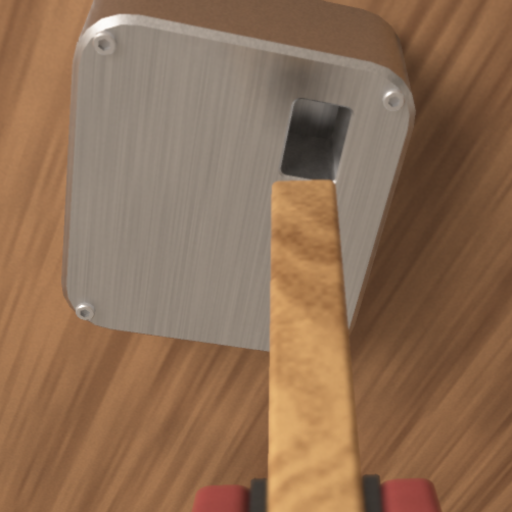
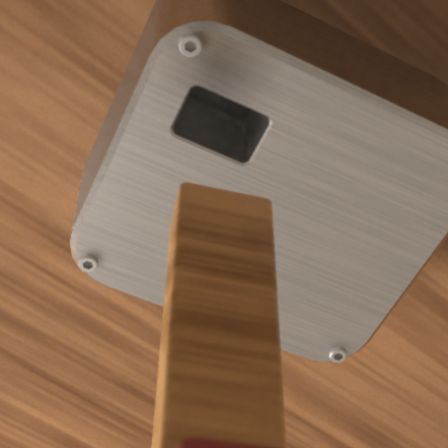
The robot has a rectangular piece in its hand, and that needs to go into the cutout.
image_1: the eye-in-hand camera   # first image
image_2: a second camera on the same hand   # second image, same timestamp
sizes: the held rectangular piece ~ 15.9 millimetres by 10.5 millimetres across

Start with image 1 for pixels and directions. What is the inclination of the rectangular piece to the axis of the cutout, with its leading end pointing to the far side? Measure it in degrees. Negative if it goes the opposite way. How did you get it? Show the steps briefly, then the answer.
If it were straight, the rectangular piece would be seen about 33° from end-on
It's seen about 32° from end-on
Its rear end leans 33 - 32 = 1° to the near side, so its leading end points to the far side
Answer: 1
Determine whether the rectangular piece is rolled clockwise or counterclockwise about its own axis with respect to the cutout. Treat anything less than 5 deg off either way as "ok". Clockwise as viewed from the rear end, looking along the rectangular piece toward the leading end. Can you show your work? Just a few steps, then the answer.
Across its leading end, its midline runs from (273, 222) to (336, 221)
Matched to the cutout, that would run from (274, 216) to (335, 227)
So it's rolled about 13° counterclockwise
Answer: Counterclockwise
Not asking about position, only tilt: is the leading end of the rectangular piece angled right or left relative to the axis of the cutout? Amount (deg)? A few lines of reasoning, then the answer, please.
Leading end at (304, 222)
50 mm back along its center line: (312, 425)
If it were straight, that would be at (311, 430)
The difference has a component of 1.4 px right
At about 7.69 px/mm, that's 1.4 / 7.69 = 0.2 mm
Its rear end leans asin(0.2 / 50) = 0° that way
Answer: 0 deg
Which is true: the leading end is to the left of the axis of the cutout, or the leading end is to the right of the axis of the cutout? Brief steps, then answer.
Leading end at (304, 222), cutout at (315, 143)
Gap along the axis ≈ 27.1 mm
Pushed straight in, it lands at (302, 144)
Its miss has a component of 13.1 px left
Scale that way ≈ 5.28 px/mm
Offset = 13.1 / 5.28 = 2.5 mm
Answer: Left
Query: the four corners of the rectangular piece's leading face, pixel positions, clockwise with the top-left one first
(271, 181), (335, 179), (336, 260), (275, 262)
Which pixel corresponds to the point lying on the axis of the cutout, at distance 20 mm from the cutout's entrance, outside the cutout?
(318, 198)
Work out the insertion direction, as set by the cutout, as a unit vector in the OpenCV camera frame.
[-0.06, -0.66, 0.75]
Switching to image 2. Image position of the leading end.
(220, 216)
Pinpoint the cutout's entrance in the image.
(221, 126)
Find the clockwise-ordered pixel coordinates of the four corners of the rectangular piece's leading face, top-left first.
(180, 180), (273, 199), (258, 250), (169, 233)
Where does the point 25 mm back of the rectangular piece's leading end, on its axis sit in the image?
(219, 307)
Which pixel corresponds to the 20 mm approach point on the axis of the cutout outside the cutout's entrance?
(222, 182)
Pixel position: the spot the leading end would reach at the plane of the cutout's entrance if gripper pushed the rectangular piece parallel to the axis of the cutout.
(219, 138)
